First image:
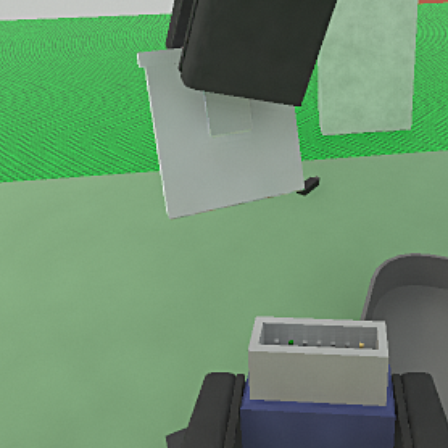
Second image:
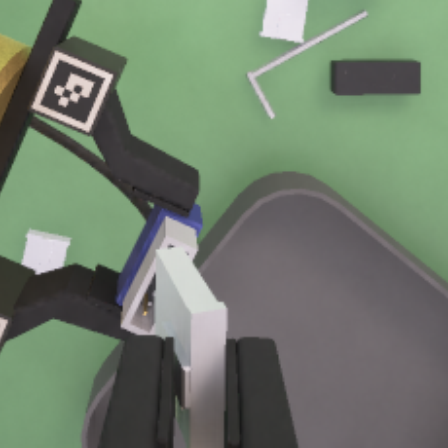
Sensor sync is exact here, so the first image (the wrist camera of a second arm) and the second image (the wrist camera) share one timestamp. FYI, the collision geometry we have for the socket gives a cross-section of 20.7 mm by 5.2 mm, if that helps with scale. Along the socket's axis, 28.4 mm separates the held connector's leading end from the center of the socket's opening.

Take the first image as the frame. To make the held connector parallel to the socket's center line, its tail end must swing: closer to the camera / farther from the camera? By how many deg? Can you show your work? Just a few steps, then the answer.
If it were straight, the held connector would be seen about 62° from end-on
It's seen about 75° from end-on
Its tail end leans 75 - 62 = 13° farther from the camera, so its leading end points closer to the camera
Final answer: 13 deg closer
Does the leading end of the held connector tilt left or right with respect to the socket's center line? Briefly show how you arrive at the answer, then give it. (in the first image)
Leading end at (236, 201)
10 mm back along its center line: (227, 136)
If it were straight, that would be at (233, 140)
The difference has a component of 7.2 px left
At about 6.79 px/mm, that's 7.2 / 6.79 = 1.1 mm
Its tail end leans asin(1.1 / 10) = 6° that way, so its leading end points right
Final answer: Right
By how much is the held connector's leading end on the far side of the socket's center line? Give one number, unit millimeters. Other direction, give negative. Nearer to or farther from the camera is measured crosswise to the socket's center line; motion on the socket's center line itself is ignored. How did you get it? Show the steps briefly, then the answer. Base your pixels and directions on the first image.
The first image: leading end at (236, 201), socket at (319, 335)
The second image: leading end at (167, 302), socket at (159, 288)
Let g be the gap along the axis, d the offset away from the first image's camera, and s the offset to the right in the first image
s ≈ -12.9 mm
In the first image it looks 18.5 mm out along the axis: 0.74 g + 0.67 d + 0.06 s = 18.5
In the second image it looks 1.6 mm across the axis (right is positive): 0.95 d - 0.31 s = 1.6
Solving: g = 28.3 mm, d = -2.5 mm
Final answer: -2.5
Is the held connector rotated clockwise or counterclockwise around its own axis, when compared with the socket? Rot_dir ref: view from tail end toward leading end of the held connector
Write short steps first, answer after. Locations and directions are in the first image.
Across its leading end, its midline runs from (167, 216) to (299, 187)
Matched to the socket, that would run from (171, 207) to (303, 194)
So it's rolled about 25° counterclockwise
Final answer: Counterclockwise
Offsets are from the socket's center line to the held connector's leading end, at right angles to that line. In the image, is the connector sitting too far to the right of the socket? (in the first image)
No
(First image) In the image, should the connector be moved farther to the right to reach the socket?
Yes
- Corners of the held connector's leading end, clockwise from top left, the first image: (166, 212), (294, 184), (305, 190), (169, 221)
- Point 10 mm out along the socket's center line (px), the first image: (319, 287)
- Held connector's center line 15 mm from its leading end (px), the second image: (191, 350)
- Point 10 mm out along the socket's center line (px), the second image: (159, 313)
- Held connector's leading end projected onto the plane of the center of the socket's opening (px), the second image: (166, 232)
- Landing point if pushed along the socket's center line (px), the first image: (244, 351)
